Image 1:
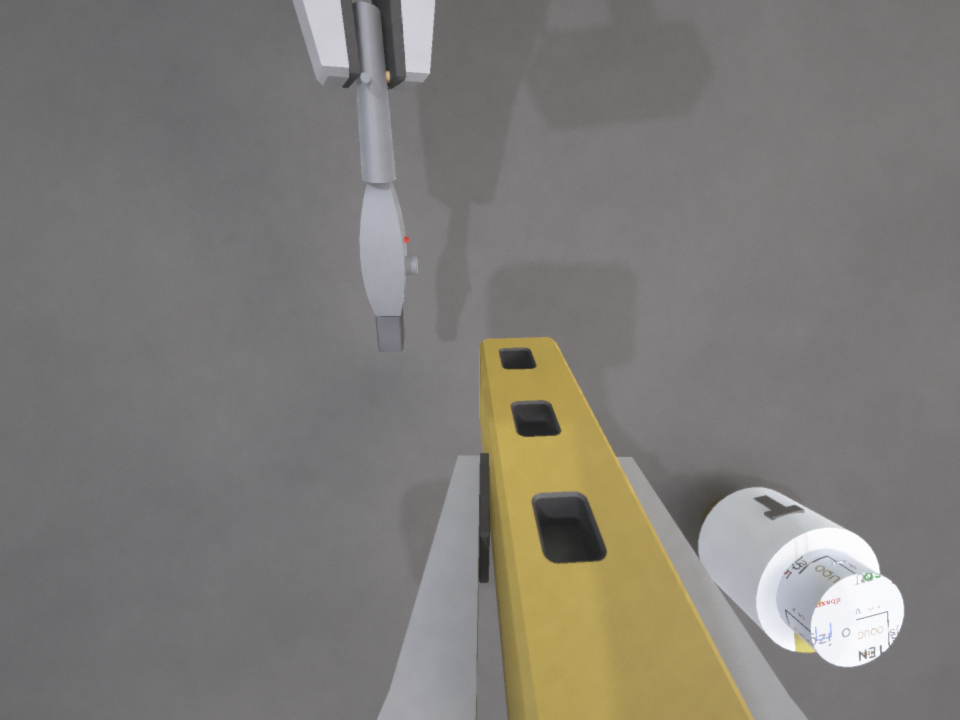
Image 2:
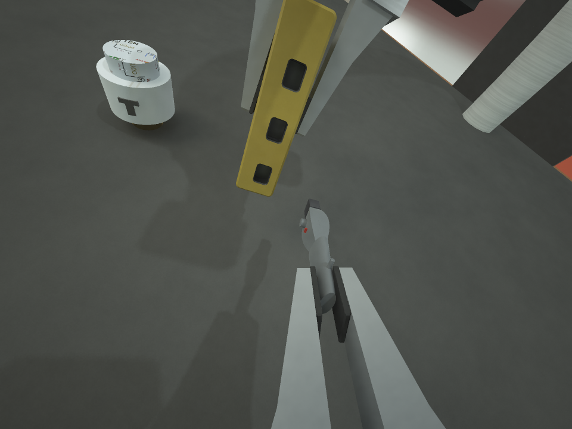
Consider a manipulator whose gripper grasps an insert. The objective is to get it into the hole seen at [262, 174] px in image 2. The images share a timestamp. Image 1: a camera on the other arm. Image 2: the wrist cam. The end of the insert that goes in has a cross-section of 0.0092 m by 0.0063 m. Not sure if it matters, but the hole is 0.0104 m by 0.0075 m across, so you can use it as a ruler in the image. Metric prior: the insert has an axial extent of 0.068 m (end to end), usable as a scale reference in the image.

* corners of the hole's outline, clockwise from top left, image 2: (258, 163), (272, 168), (266, 184), (253, 180)
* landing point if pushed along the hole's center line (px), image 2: (311, 205)
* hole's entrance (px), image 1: (516, 357)
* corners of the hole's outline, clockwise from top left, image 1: (500, 349), (528, 348), (535, 367), (504, 368)

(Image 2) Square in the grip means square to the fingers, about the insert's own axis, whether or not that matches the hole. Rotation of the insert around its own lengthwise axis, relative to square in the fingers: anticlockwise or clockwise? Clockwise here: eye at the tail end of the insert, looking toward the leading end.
clockwise
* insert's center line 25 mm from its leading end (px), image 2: (315, 229)
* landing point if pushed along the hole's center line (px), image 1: (392, 345)
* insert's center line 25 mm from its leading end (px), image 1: (385, 251)
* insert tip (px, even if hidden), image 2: (311, 206)
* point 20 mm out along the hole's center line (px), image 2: (259, 191)

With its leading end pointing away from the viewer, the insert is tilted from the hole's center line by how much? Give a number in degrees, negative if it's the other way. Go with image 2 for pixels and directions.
4

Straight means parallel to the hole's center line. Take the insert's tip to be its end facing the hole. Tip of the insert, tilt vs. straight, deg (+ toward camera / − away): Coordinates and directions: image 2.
-4°
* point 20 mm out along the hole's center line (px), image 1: (520, 281)

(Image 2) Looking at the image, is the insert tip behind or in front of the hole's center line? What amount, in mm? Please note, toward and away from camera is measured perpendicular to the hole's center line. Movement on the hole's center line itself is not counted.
20.6 mm behind

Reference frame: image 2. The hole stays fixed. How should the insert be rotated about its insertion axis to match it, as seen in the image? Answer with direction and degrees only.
clockwise 4 degrees

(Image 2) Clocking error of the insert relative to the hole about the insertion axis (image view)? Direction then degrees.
CCW 4 deg

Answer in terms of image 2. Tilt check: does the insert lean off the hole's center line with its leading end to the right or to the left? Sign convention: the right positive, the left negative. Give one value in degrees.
2

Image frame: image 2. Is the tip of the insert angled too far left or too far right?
Too far right
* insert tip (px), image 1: (392, 343)

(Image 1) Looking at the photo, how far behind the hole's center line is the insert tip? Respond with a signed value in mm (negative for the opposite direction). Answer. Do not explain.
10.1

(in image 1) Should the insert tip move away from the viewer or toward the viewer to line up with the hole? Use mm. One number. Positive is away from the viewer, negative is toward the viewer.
-10.1
